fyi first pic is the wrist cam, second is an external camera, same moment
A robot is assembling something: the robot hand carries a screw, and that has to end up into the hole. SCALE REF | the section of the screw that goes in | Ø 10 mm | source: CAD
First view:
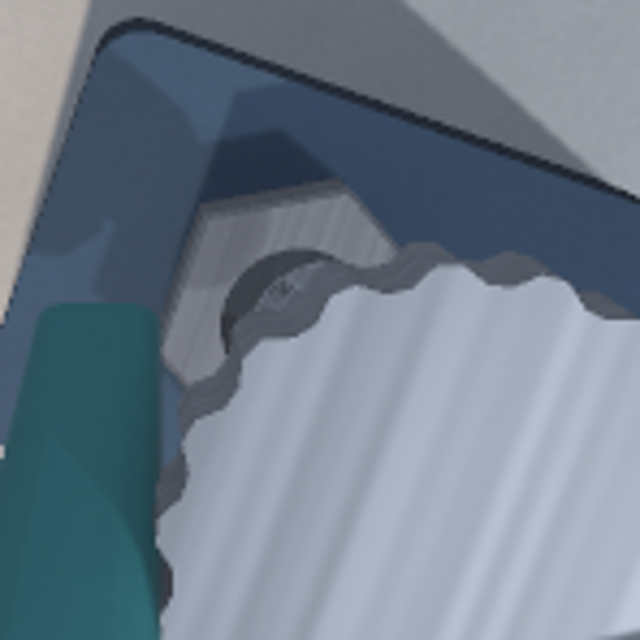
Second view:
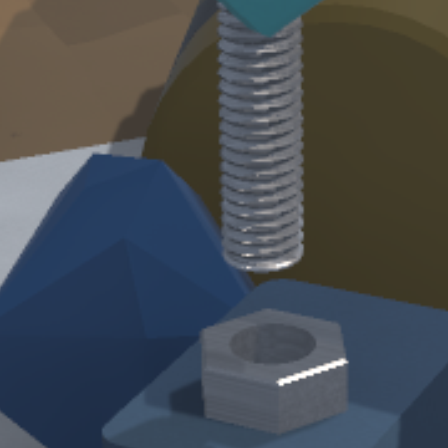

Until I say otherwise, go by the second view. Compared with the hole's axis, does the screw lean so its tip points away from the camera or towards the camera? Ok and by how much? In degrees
0°

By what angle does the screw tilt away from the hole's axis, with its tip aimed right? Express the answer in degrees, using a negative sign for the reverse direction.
0

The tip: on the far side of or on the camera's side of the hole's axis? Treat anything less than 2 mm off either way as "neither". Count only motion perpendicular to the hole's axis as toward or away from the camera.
neither
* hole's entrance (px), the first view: (298, 326)
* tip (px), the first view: (324, 335)
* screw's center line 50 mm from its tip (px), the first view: (429, 518)
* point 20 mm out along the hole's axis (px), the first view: (323, 377)
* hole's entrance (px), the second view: (272, 343)
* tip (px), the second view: (262, 255)
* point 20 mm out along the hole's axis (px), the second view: (271, 194)
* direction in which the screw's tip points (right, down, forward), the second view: [0.05, 0.85, 0.53]
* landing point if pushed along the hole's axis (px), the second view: (263, 340)
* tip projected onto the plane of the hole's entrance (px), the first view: (310, 309)

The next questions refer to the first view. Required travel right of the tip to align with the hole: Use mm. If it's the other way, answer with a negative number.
-1

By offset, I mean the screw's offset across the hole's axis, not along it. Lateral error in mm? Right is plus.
1 mm
